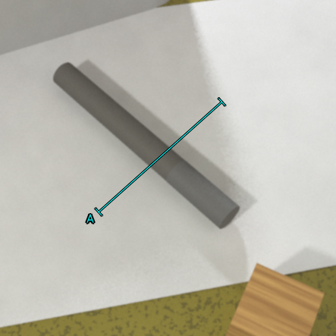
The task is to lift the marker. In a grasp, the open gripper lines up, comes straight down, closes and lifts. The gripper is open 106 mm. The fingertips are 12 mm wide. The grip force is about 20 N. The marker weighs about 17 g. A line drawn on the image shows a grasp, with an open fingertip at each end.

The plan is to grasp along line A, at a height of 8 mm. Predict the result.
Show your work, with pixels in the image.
Open fingertips: (98, 211) and (221, 101)
Way in: clear.
The fingers overlap it by 8 mm from their tips.
Width at the pads: 15 mm
Once gripped, the pads press on it head-on.
Weight: about 17 g
Center of mass: (140, 140), 16 mm horizontally from the middle of where it's gripped
The pads can hold that.
Answer: It's held firmly, and lifts cleanly.
